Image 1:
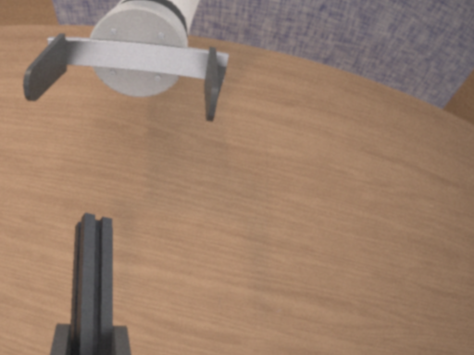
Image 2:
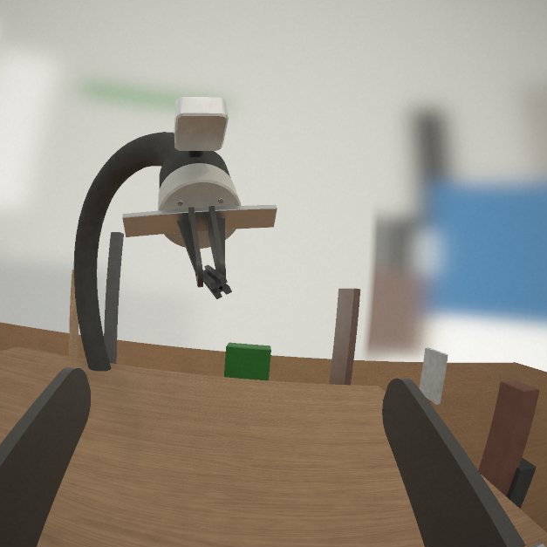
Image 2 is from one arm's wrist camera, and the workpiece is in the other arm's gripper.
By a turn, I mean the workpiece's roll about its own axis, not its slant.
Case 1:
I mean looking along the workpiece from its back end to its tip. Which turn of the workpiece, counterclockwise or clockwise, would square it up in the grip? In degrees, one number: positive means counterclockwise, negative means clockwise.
21.1
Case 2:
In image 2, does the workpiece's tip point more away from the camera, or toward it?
Toward
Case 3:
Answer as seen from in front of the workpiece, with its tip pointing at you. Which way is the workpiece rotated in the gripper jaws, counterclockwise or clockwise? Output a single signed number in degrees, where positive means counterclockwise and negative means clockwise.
21.1
